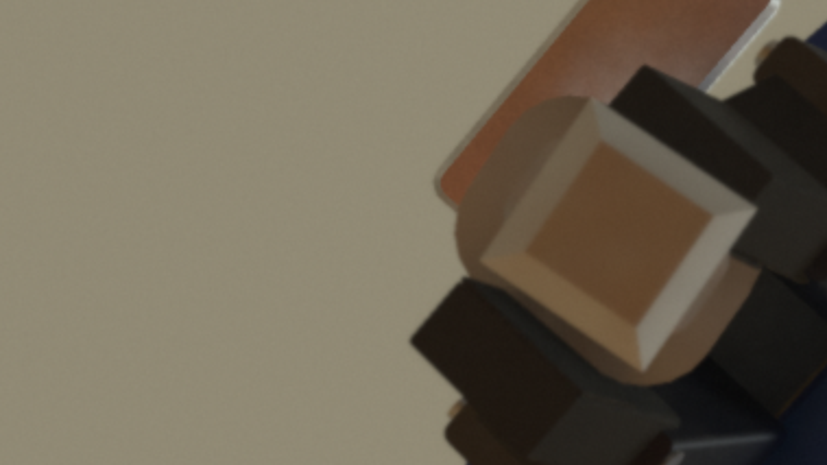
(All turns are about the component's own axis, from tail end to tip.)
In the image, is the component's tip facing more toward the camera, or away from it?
Toward

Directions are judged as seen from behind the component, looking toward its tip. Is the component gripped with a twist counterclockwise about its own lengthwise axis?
No

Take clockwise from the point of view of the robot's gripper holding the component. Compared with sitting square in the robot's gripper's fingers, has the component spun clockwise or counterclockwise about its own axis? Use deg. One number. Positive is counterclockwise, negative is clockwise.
-6

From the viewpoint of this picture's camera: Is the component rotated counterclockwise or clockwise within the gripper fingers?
Counterclockwise
